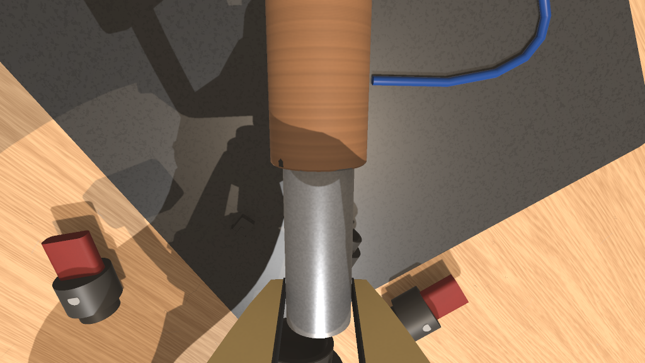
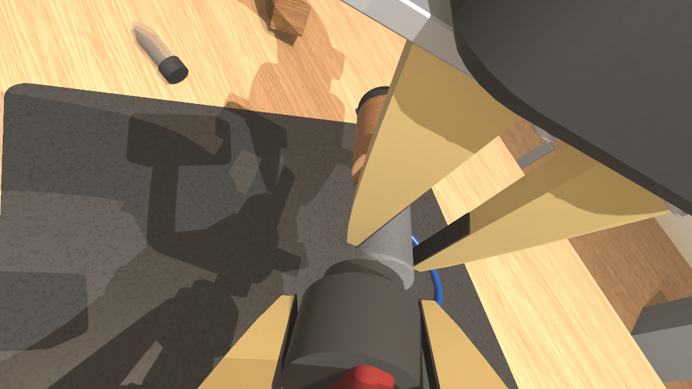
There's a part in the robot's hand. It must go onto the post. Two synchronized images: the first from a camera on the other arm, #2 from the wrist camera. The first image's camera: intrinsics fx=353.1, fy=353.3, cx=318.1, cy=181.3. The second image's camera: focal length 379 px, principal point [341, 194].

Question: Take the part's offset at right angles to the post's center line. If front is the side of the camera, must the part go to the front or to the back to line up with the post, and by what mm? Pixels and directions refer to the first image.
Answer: To the back, 1.1 mm.
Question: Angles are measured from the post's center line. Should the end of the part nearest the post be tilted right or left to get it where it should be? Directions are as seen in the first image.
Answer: left
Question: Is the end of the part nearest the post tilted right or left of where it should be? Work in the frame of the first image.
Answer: right
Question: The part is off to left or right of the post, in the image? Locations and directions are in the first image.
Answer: Left
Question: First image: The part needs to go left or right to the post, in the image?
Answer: Right
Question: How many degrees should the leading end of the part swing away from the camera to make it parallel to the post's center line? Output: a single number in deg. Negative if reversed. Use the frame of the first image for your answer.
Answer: -5
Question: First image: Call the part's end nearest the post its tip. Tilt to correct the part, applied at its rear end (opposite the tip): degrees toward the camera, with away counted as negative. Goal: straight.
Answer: -5°
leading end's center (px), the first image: [295, 338]
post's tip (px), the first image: [318, 316]
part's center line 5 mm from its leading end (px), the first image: [293, 350]
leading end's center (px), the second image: [362, 287]
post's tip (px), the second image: [382, 278]
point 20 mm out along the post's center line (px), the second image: [381, 331]
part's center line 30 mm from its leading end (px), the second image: [352, 373]
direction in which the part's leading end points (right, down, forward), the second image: [0.13, -0.59, 0.80]
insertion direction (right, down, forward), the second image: [0.09, -0.69, 0.71]
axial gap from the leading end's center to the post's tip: 7.6 mm
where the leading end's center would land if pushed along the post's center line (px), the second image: [363, 268]
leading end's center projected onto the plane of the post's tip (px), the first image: [294, 319]
